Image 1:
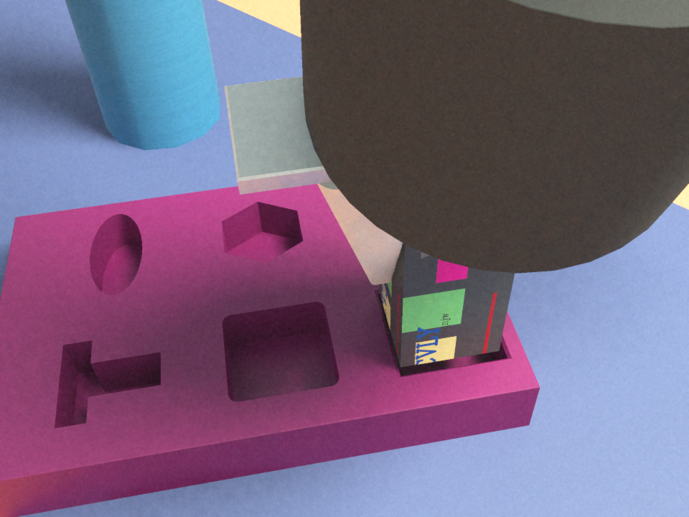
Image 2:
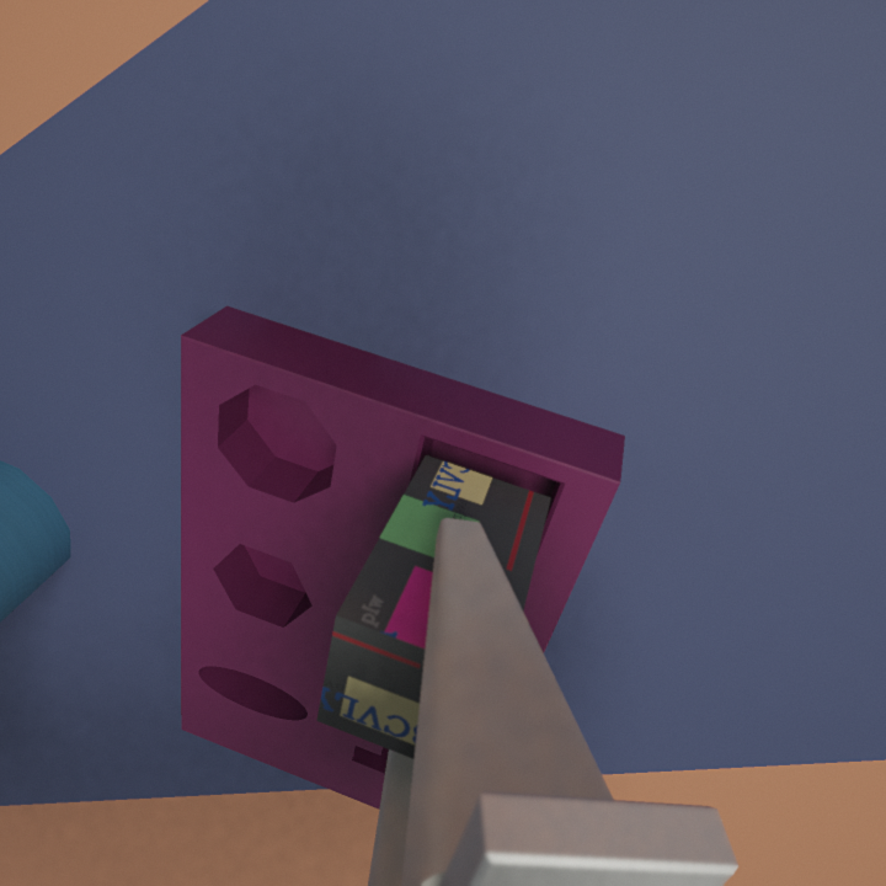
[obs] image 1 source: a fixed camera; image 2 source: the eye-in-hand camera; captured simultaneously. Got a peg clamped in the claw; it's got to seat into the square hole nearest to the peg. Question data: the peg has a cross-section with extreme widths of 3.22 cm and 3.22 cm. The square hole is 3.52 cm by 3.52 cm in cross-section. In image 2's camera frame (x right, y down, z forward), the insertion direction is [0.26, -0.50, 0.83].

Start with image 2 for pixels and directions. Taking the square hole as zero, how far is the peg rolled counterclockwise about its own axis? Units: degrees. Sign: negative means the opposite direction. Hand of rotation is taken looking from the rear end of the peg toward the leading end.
0

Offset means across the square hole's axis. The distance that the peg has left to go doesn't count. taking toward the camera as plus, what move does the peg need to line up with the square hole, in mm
+1 mm

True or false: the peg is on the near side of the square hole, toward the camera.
False

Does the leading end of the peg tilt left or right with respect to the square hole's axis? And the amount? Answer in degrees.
0°

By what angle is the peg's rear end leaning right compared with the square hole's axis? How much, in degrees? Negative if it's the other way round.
0
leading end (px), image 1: (436, 320)
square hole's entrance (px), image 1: (440, 322)
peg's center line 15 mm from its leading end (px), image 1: (439, 290)
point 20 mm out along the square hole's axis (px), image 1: (444, 283)
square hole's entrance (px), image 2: (474, 515)
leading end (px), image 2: (472, 525)
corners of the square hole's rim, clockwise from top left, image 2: (423, 438), (560, 485), (521, 586), (399, 542)
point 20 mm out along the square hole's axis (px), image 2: (455, 565)
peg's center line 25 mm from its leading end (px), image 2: (447, 590)
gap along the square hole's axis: 2 mm
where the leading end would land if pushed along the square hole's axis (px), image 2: (474, 520)
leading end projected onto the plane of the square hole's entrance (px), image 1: (436, 324)

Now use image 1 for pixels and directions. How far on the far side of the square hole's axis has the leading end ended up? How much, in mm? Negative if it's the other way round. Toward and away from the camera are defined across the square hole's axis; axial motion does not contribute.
-1

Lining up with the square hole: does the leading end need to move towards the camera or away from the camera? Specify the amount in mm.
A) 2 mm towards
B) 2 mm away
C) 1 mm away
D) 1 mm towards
C
